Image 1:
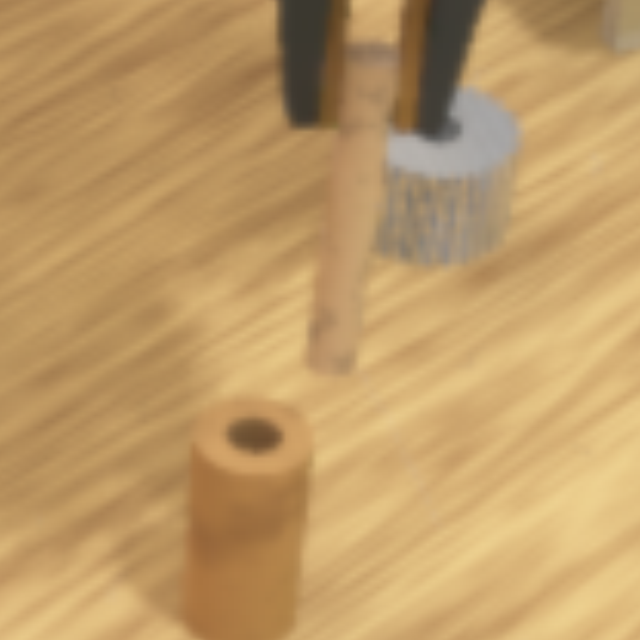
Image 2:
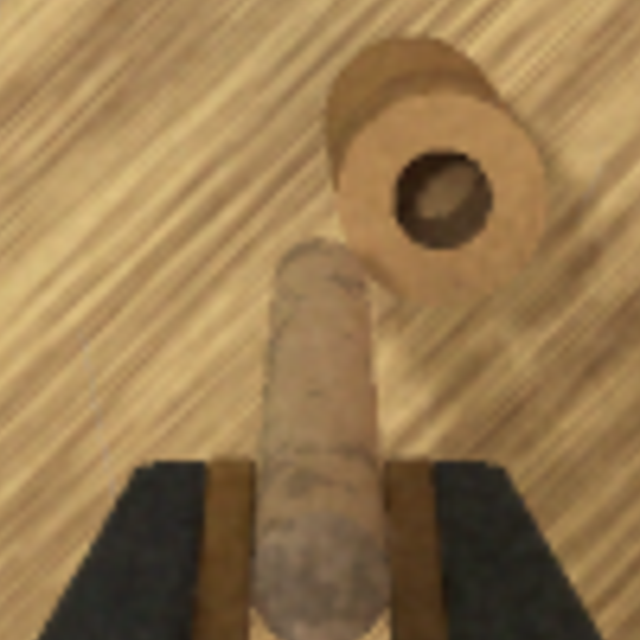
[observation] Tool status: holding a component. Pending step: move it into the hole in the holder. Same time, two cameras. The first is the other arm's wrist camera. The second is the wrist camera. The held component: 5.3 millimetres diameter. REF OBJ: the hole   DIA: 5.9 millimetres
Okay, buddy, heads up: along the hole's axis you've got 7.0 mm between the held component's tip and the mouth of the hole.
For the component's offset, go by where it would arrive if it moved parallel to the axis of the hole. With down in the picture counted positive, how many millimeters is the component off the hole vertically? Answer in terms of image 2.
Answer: 3.1 mm
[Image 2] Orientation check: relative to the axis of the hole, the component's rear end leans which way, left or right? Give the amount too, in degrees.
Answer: 2° left
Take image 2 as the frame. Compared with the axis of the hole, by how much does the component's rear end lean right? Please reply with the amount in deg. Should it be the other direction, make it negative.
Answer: -2
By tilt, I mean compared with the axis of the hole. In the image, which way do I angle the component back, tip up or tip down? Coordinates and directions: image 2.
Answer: Tip down
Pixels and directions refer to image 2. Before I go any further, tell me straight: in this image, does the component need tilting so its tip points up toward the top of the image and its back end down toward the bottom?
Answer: No
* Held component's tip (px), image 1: [330, 361]
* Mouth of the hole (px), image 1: [254, 435]
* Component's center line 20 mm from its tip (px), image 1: [354, 185]
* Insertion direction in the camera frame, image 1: [-0.06, 0.63, 0.77]
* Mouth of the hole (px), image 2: [442, 199]
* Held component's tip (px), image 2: [320, 286]
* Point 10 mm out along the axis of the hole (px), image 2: [459, 242]
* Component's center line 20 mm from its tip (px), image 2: [320, 433]
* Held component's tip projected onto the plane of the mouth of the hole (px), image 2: [316, 253]
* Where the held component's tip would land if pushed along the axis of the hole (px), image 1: [324, 416]
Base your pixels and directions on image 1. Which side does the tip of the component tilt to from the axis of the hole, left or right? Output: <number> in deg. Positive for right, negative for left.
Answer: -1
